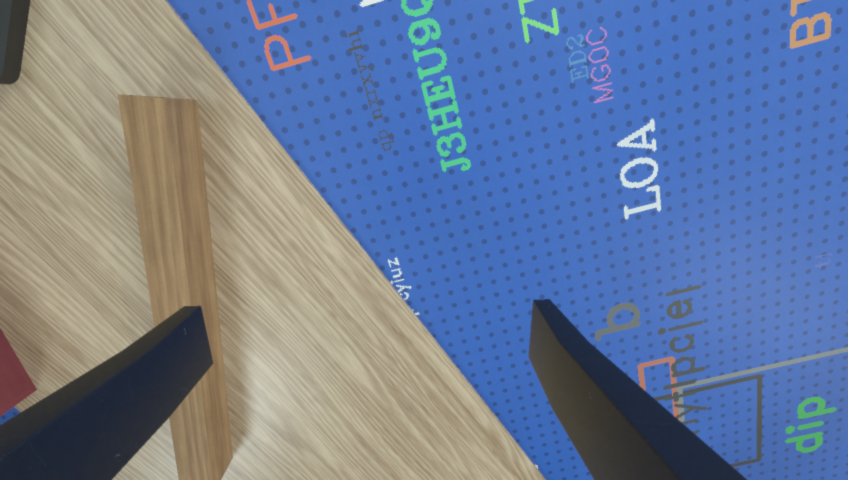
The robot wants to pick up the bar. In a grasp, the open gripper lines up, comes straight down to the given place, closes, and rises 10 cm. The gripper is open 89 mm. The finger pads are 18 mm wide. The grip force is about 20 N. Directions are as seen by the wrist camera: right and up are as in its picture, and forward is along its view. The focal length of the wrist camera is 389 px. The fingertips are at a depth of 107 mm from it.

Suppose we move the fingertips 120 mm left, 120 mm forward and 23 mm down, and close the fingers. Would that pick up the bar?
Yes

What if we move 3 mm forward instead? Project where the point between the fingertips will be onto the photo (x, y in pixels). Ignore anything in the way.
(371, 329)

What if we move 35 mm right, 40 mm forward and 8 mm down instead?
(478, 329)

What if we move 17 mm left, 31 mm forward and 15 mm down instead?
(334, 355)

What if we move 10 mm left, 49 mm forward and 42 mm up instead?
(362, 199)

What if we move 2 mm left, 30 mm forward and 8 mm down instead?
(377, 334)

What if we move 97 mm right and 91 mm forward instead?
(586, 290)
